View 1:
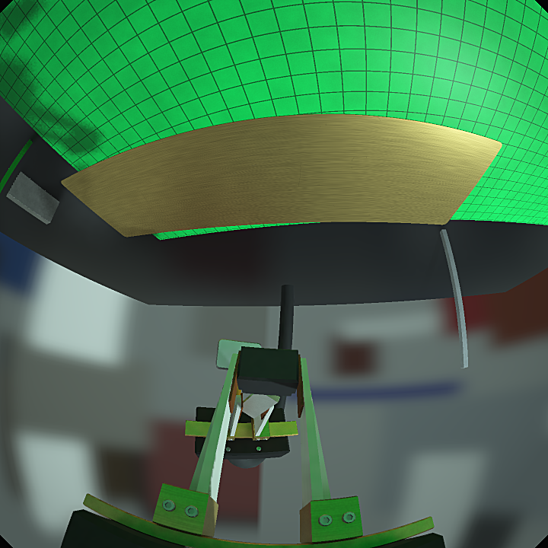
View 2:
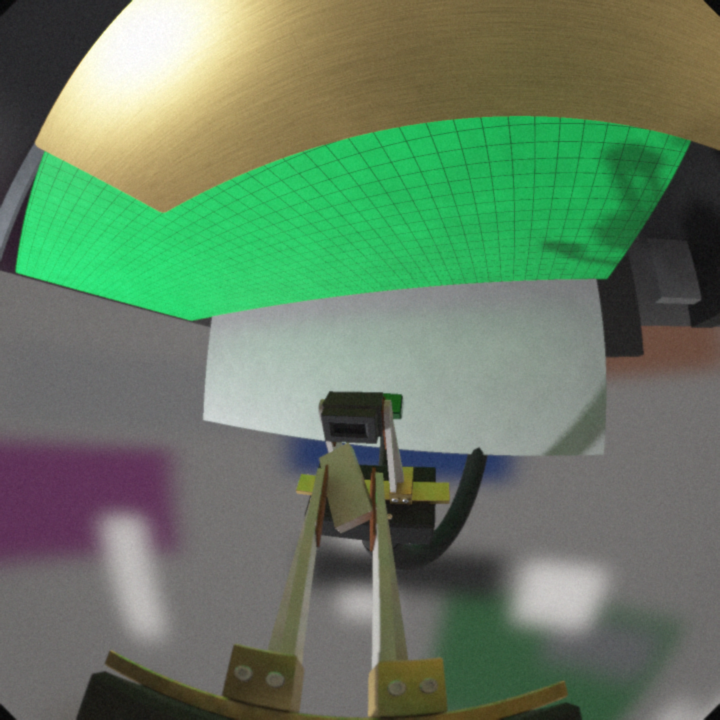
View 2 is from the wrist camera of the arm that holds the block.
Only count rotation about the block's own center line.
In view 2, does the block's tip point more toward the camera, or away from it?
away
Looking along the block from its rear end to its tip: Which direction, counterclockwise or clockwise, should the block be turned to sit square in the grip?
clockwise
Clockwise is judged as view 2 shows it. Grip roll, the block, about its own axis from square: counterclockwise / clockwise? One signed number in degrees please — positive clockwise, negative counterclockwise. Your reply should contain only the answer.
-31
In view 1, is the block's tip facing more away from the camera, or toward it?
toward
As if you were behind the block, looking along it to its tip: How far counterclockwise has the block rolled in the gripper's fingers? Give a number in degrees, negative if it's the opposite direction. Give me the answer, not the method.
31
